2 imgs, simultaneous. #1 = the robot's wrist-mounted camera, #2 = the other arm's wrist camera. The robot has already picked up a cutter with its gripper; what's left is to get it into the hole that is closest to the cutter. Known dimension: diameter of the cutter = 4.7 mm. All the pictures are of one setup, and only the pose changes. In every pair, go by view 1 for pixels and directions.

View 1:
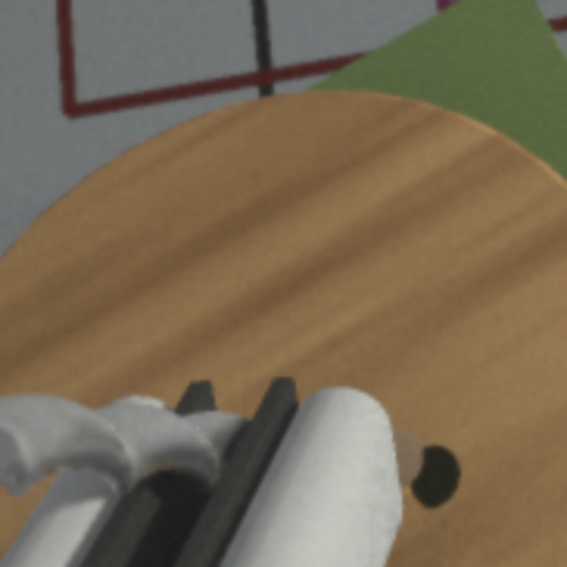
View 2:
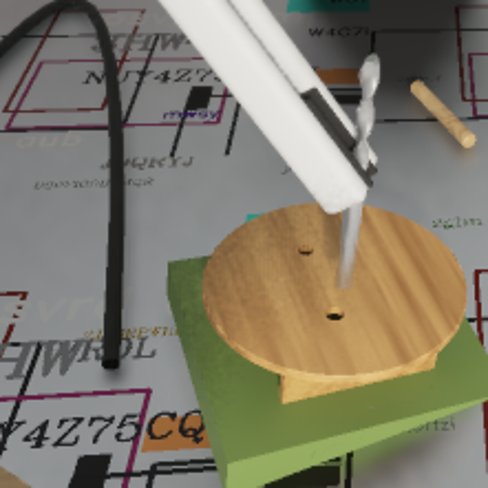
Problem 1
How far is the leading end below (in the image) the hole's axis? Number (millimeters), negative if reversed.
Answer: -1.2
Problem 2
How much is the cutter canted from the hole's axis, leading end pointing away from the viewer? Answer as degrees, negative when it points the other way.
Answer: 0
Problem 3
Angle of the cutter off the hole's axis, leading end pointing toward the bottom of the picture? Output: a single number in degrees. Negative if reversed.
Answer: 0
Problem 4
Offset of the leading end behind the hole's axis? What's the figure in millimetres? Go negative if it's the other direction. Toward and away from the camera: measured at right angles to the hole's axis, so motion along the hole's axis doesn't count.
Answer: 0.4
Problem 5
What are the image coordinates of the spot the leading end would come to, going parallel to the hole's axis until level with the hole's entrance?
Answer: (428, 461)

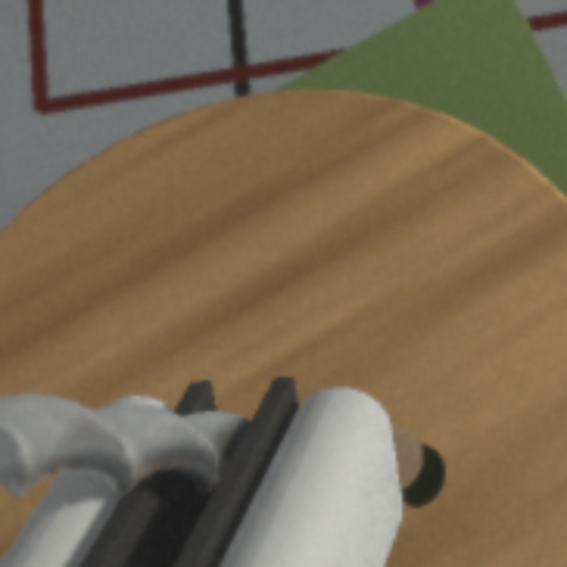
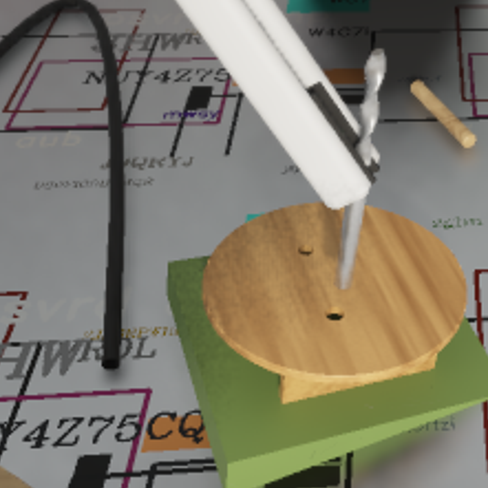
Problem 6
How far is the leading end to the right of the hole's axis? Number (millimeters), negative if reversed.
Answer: 0.7
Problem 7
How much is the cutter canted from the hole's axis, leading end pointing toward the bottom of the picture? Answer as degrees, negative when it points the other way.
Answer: 1
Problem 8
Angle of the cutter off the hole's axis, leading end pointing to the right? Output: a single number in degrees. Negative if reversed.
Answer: 3
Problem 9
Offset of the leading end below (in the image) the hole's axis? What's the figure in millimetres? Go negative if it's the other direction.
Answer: -1.3
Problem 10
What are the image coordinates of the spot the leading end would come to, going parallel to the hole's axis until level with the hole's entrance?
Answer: (425, 459)

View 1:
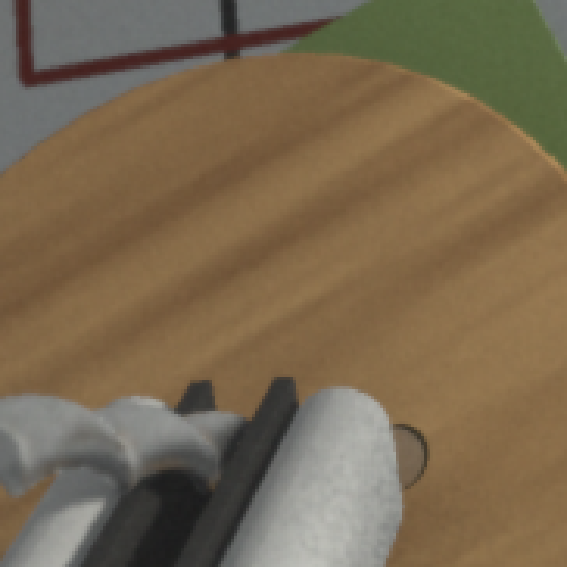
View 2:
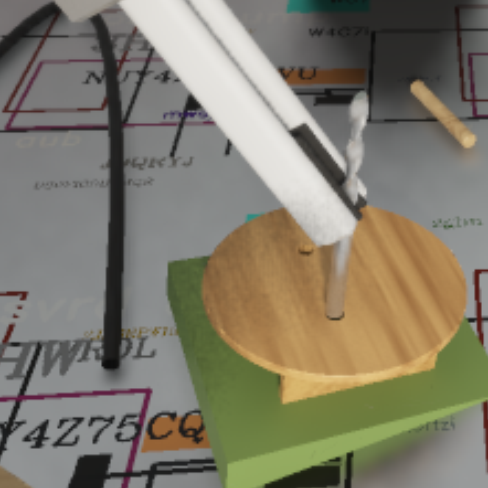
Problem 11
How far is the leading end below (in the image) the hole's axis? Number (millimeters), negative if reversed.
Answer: 0.2
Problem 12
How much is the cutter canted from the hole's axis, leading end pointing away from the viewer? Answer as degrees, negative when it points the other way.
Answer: 0
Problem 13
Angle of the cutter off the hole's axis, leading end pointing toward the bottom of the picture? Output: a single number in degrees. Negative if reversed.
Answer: 0
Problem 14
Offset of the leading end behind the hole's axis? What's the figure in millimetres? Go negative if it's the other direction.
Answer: 0.0
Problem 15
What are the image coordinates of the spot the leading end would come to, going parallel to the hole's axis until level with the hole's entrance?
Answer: (397, 459)

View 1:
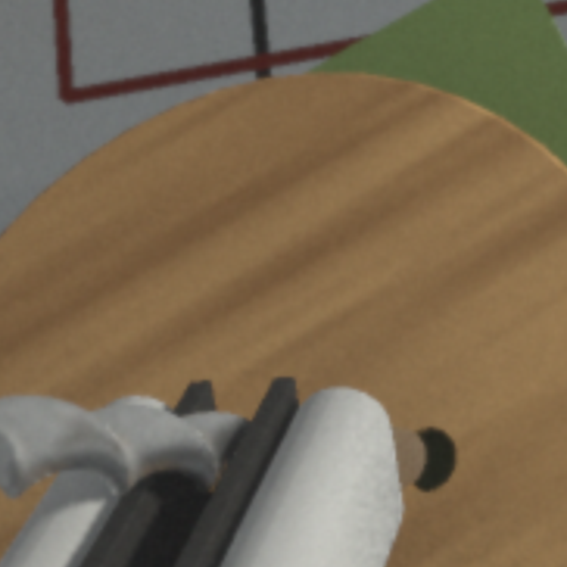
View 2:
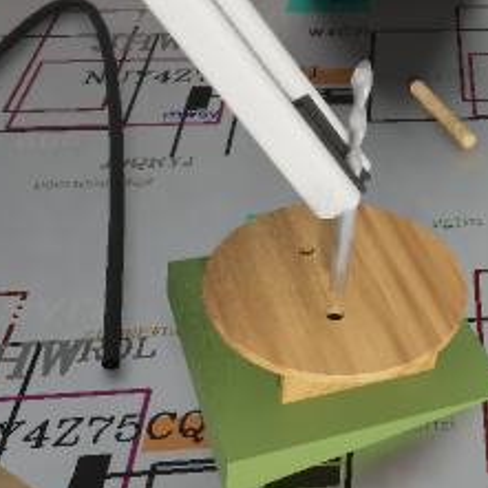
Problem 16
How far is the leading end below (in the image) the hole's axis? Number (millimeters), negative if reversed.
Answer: 0.1
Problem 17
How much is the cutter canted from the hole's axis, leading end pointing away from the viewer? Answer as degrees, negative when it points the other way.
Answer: 0
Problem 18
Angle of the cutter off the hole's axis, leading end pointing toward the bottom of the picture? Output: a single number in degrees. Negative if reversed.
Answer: 0
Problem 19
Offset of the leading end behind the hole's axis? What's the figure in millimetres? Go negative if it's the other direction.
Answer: 0.1
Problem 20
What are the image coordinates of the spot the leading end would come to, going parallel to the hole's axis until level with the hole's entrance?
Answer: (426, 460)
